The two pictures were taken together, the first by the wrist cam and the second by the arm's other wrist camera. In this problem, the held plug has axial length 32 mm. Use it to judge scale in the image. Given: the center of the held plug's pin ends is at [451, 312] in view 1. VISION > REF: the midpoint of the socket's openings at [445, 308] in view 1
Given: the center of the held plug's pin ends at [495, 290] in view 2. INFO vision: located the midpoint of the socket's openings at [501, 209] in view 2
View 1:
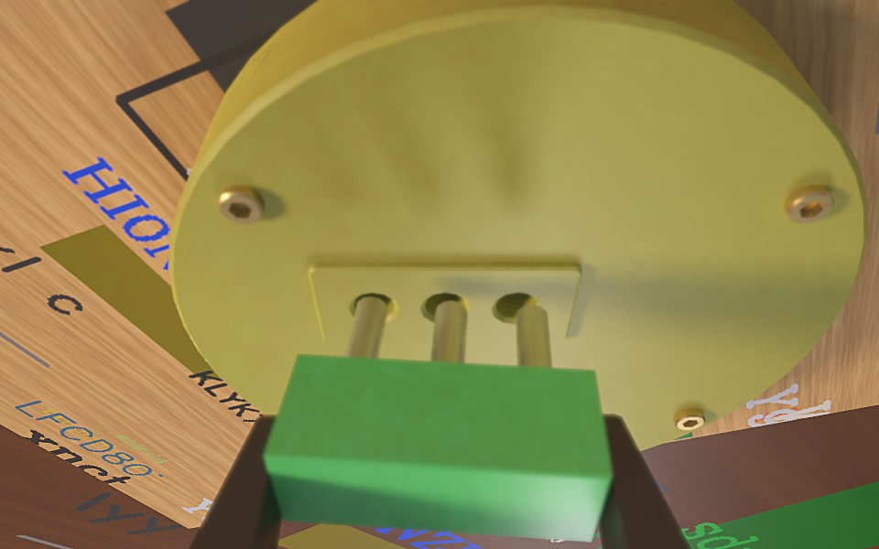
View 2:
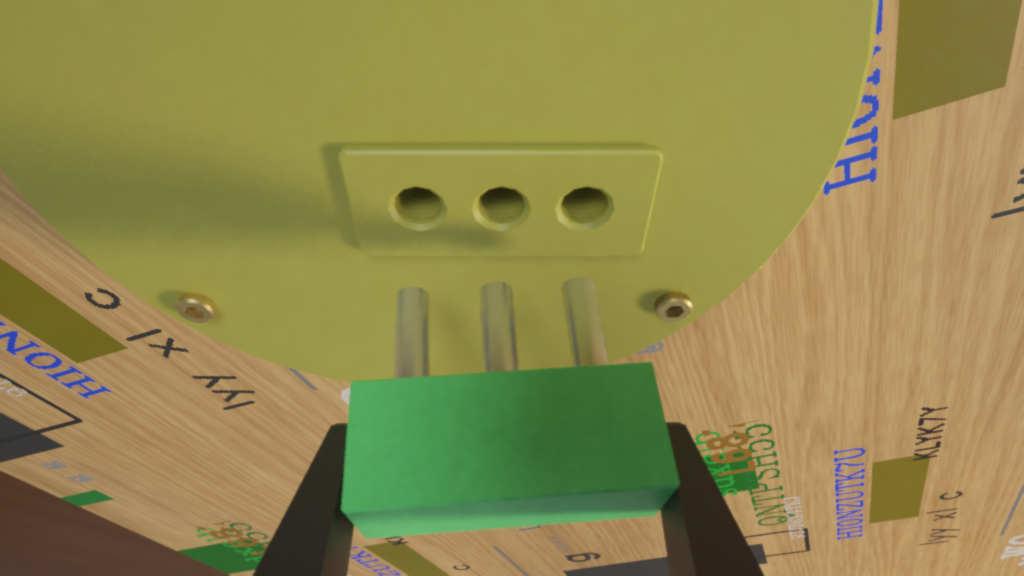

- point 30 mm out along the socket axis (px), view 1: [446, 477]
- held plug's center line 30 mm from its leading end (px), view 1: [436, 489]
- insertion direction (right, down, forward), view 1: [-0.01, -0.74, 0.67]
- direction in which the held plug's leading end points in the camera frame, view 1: [0.07, -0.63, 0.78]
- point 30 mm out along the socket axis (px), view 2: [499, 384]
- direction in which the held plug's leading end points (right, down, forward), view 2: [-0.08, -0.83, 0.55]
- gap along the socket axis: 7.9 mm
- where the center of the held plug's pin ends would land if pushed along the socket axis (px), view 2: [496, 252]
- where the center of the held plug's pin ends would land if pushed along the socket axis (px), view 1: [450, 273]
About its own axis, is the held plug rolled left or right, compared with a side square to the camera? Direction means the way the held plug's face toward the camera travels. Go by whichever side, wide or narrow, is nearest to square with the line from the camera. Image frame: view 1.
left
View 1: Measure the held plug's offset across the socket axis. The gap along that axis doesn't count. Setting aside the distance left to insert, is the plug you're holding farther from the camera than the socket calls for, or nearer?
Nearer
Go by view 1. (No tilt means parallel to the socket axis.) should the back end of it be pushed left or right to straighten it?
right
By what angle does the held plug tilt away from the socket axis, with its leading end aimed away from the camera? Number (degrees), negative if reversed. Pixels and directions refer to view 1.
+9
